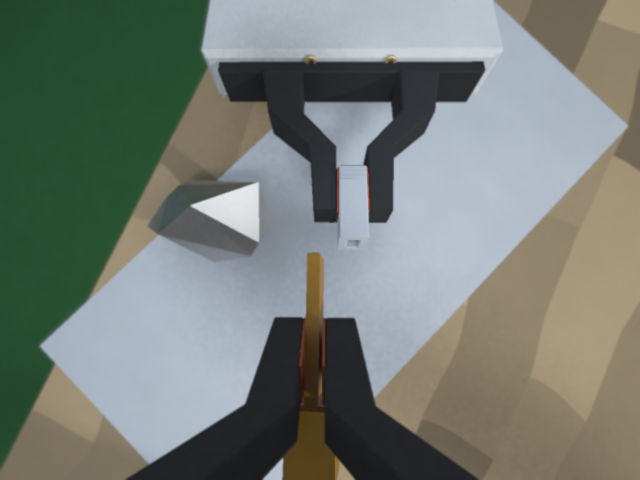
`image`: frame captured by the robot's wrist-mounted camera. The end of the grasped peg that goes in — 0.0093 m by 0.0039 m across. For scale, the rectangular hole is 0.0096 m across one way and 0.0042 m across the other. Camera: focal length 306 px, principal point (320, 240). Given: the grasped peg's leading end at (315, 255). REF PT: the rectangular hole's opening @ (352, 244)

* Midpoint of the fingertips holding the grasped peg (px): (314, 335)
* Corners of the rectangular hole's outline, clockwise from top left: (347, 240), (359, 240), (356, 247), (346, 247)
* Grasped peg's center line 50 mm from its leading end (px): (313, 437)
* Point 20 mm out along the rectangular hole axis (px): (353, 298)
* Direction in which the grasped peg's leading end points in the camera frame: [0.01, -0.96, 0.27]
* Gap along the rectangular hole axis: 9 mm
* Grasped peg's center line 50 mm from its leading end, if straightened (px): (312, 439)
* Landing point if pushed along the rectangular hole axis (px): (316, 228)
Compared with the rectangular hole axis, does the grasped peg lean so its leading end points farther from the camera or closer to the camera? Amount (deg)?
Closer, 2 degrees
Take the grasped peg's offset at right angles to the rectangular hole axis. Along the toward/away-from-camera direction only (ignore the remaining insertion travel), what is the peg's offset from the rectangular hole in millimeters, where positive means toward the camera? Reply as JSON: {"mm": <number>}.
{"mm": 17}
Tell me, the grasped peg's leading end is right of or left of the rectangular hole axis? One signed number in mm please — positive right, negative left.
-12
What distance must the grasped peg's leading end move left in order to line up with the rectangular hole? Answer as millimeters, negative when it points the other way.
-12
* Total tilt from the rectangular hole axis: 2 degrees
